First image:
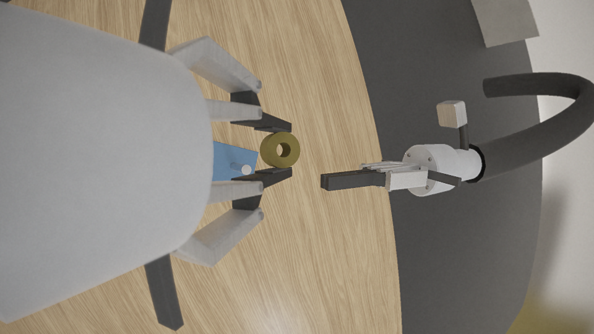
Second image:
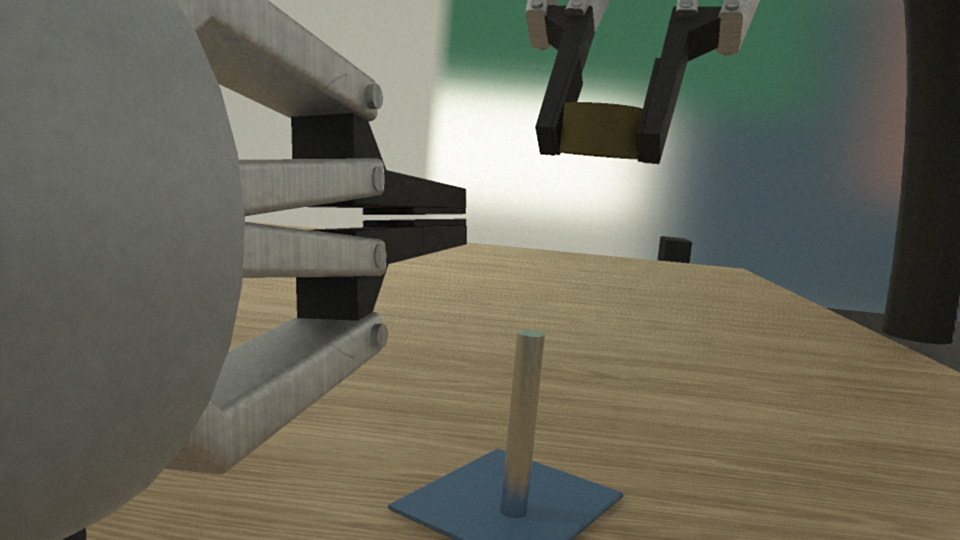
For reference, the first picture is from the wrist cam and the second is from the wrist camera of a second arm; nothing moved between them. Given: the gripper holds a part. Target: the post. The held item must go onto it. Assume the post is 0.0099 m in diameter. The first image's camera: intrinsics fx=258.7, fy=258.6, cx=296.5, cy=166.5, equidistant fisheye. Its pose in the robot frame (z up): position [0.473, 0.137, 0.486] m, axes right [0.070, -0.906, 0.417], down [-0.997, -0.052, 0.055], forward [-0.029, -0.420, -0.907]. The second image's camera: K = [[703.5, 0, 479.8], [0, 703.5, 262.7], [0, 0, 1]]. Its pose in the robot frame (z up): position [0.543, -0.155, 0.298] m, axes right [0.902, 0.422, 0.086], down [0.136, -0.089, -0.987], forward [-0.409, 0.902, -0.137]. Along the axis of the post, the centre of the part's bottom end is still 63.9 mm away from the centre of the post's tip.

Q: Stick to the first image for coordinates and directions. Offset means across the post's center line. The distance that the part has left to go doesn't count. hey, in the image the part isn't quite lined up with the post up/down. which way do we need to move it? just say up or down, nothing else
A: down
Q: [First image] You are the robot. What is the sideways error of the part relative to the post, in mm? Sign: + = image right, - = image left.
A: +7.3 mm
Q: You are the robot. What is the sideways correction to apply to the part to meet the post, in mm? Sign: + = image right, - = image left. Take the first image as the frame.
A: -7.3 mm
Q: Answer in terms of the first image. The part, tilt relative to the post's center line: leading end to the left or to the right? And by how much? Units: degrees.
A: 0°
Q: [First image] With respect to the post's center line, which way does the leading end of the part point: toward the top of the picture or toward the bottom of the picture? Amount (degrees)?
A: 0°
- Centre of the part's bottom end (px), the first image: (275, 150)
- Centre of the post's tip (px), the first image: (246, 169)
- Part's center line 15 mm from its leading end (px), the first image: (283, 149)
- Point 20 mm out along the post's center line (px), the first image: (251, 171)
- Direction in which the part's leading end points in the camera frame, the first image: [-0.42, -0.06, 0.91]
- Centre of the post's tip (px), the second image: (531, 333)
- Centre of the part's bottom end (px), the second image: (598, 156)
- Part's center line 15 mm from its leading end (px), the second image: (603, 109)
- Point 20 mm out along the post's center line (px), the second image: (536, 278)
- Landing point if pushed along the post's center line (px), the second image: (577, 346)
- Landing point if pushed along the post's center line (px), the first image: (253, 150)
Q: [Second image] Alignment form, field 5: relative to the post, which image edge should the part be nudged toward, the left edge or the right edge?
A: Left edge
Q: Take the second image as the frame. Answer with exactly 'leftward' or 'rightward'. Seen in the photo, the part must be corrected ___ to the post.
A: leftward
